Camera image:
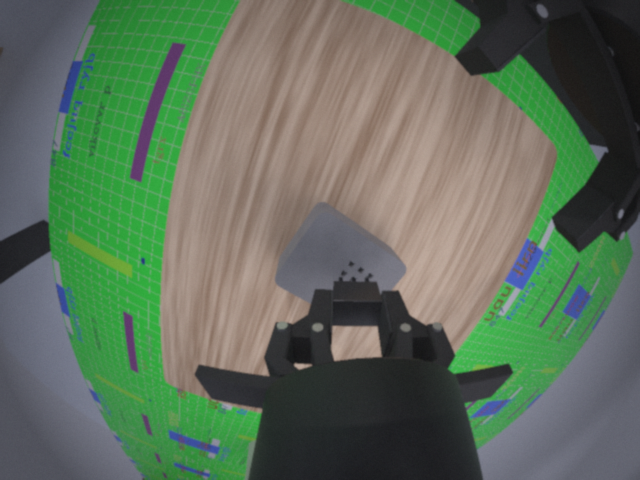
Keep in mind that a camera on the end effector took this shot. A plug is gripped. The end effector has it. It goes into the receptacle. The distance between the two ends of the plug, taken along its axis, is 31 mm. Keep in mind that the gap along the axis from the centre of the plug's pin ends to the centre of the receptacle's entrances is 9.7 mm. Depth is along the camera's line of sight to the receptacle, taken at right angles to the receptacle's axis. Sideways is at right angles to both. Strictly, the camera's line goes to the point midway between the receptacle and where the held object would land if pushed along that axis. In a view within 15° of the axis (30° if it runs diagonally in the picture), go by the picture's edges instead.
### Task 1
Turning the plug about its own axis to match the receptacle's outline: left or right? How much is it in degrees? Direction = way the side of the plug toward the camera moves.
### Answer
Right, 34°
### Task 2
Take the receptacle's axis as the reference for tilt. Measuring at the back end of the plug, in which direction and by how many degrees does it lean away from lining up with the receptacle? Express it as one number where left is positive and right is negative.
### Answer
+6°
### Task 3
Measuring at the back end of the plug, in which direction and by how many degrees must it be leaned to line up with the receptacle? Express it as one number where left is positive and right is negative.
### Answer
-6°
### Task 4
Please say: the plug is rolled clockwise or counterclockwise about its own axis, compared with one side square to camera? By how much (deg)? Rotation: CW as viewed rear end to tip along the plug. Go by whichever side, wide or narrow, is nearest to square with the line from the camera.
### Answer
Clockwise, 10°
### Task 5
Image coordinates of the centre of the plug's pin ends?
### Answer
[353, 284]
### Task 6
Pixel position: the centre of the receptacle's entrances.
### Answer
[357, 275]
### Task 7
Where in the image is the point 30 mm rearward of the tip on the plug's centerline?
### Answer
[356, 313]
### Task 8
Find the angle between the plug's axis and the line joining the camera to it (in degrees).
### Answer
30°
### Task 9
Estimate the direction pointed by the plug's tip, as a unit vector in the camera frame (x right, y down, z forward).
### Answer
[0.06, -0.34, 0.94]
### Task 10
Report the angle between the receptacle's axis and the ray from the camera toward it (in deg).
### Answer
31°
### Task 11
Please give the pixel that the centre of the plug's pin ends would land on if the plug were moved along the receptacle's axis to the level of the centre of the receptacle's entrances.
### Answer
[350, 277]
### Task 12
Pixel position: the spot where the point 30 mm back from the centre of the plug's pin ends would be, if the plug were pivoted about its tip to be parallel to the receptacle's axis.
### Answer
[362, 313]
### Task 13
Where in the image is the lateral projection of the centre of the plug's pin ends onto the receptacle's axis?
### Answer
[359, 282]
